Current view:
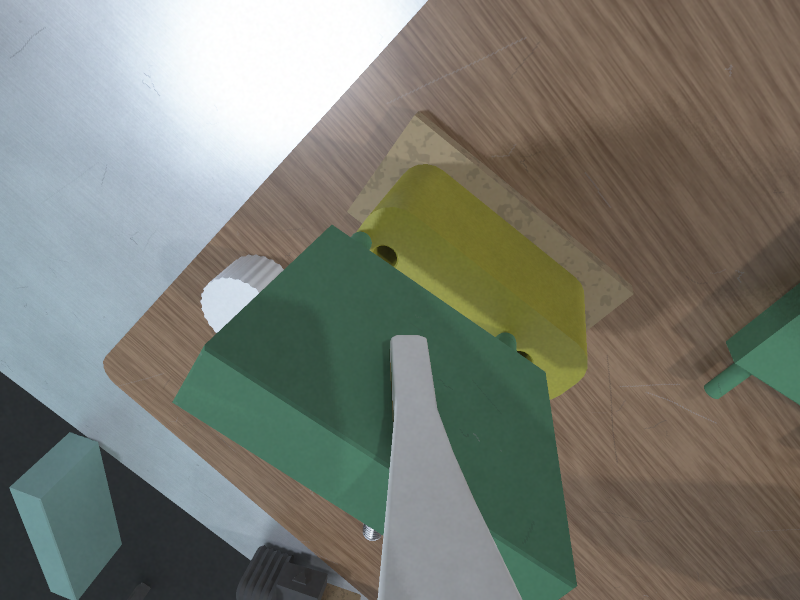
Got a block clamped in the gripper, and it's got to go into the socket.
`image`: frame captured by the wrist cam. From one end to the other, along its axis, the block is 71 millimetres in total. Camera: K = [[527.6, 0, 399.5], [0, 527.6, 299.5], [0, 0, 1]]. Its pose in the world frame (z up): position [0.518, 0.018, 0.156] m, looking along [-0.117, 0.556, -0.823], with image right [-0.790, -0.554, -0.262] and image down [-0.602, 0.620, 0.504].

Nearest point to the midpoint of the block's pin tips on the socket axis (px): [452, 312]
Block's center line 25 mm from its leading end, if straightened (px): [410, 349]
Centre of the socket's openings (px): [452, 311]
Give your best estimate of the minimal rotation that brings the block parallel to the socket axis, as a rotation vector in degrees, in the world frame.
[-9, 0, 0]
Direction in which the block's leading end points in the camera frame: [0.17, -0.40, 0.90]
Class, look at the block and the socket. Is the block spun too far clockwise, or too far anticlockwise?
anticlockwise
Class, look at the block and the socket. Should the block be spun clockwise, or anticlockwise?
clockwise
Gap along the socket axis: 0.7 mm
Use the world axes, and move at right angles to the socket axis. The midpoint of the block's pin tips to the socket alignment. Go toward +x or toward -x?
-x
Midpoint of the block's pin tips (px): [434, 292]
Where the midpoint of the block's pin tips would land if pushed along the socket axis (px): [435, 290]
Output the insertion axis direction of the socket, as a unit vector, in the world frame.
[0.00, 0.00, -1.00]
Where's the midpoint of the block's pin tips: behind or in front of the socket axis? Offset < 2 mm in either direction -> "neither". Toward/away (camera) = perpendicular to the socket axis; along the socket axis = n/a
In front
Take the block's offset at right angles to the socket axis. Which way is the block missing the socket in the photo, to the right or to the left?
It's missing it to the left.
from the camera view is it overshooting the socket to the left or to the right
to the left
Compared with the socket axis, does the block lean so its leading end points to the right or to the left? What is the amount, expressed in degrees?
3.1 degrees left
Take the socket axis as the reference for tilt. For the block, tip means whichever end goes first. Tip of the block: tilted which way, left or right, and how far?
3.1° to the left
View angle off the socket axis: 33.4 degrees
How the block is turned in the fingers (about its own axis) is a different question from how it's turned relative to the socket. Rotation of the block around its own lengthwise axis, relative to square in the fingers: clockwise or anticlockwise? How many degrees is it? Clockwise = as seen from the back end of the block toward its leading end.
29.3 degrees clockwise
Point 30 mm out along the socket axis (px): [427, 384]
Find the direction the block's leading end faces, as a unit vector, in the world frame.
[0.00, 0.16, -0.99]
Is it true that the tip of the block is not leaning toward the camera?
Yes
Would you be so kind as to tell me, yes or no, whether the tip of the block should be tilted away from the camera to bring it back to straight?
No
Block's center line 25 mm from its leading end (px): [421, 337]
